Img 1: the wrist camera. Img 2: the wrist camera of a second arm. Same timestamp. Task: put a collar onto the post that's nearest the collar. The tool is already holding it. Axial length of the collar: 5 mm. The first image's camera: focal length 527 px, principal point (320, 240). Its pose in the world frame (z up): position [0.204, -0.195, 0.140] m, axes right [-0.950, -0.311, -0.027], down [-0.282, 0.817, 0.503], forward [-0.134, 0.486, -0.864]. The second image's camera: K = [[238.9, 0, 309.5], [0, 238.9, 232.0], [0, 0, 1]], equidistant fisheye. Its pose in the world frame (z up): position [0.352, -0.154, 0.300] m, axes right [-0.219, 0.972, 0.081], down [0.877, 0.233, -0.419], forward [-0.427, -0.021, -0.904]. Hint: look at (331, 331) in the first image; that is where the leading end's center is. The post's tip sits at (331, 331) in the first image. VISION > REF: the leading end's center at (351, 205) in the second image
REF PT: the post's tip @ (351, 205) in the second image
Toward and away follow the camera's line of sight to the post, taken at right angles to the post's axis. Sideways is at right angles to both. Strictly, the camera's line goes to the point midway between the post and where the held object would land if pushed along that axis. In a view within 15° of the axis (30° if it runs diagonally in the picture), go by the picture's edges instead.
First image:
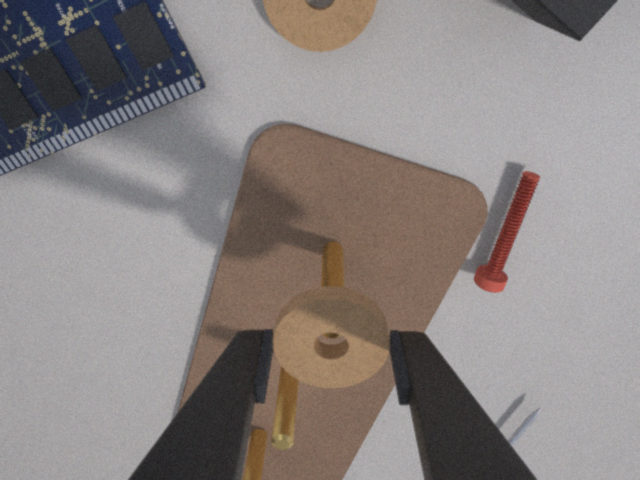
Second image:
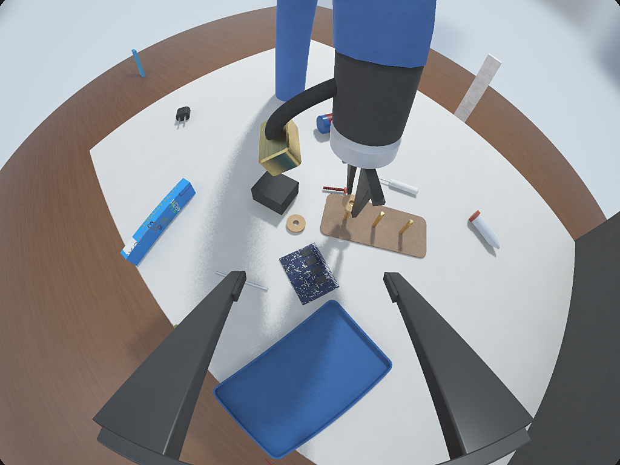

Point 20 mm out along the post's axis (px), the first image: (331, 394)
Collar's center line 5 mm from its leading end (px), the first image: (331, 345)
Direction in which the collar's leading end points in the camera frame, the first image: [0.03, -0.50, 0.86]
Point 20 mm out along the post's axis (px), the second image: (354, 196)
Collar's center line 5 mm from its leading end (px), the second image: (352, 203)
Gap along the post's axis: 0.0001 m
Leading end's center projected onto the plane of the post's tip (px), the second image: (351, 205)
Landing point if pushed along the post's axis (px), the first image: (331, 331)
